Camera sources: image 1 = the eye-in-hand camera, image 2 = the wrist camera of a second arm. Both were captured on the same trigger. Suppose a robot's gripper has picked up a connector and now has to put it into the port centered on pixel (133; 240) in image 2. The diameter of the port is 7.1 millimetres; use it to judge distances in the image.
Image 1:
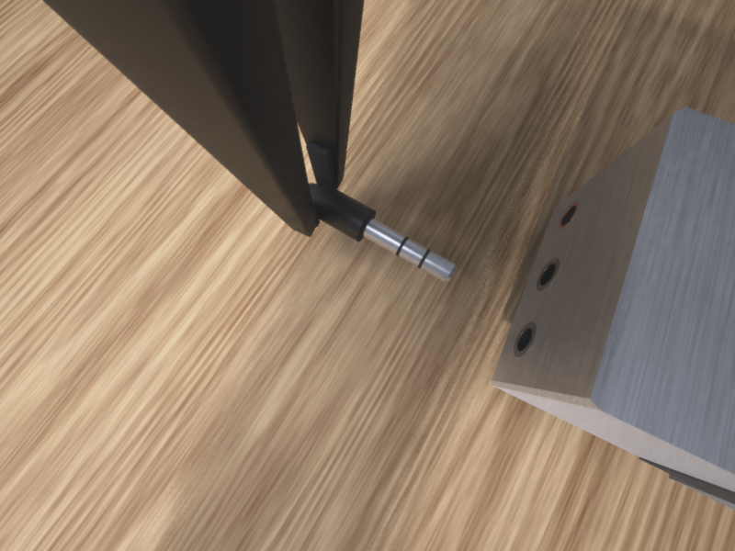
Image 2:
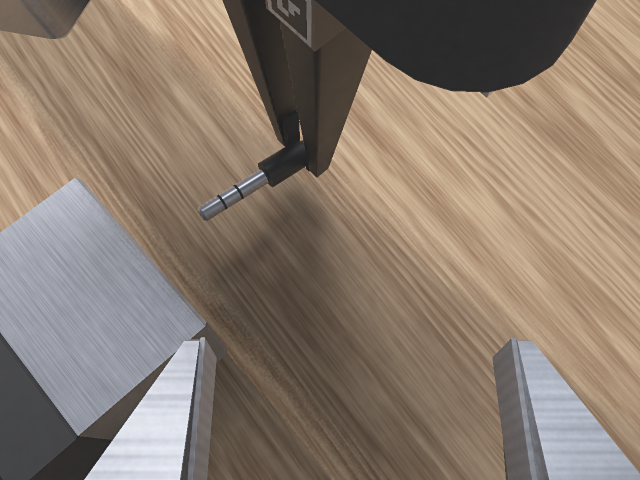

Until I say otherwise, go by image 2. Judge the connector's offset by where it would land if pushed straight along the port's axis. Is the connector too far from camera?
No
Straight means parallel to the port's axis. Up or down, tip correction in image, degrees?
Down 7°
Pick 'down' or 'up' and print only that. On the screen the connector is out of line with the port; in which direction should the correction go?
up
